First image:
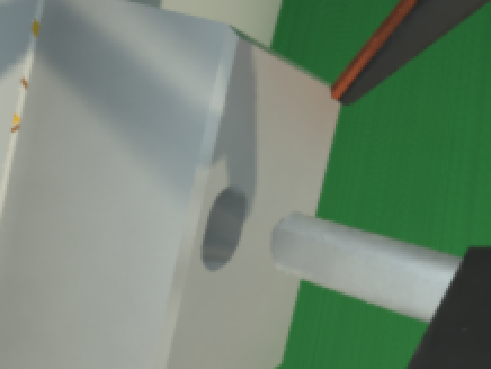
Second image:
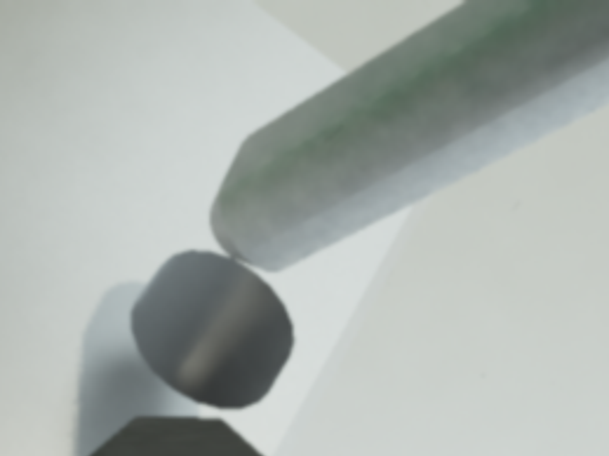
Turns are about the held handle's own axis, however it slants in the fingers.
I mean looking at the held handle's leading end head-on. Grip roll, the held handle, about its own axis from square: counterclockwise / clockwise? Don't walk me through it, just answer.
counterclockwise
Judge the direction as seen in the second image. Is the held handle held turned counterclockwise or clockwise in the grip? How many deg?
clockwise, 17 deg
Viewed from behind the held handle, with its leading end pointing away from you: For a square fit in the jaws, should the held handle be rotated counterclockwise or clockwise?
counterclockwise
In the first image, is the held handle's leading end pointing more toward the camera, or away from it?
away
